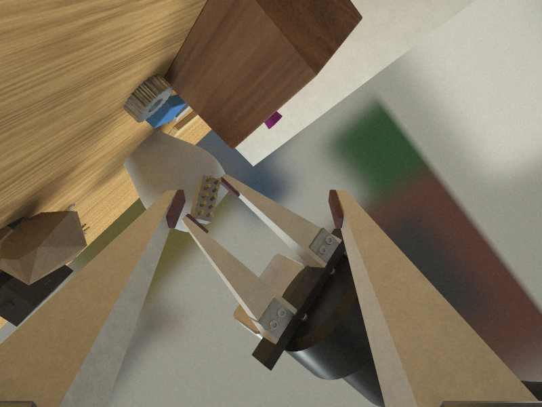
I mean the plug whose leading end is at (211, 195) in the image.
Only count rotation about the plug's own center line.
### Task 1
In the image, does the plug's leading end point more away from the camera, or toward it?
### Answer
toward
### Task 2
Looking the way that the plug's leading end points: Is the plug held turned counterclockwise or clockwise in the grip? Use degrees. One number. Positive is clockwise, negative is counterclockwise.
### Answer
27.9
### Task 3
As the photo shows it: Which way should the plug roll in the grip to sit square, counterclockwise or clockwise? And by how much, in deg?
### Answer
27.9° clockwise
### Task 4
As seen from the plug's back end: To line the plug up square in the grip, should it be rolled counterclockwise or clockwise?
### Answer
counterclockwise
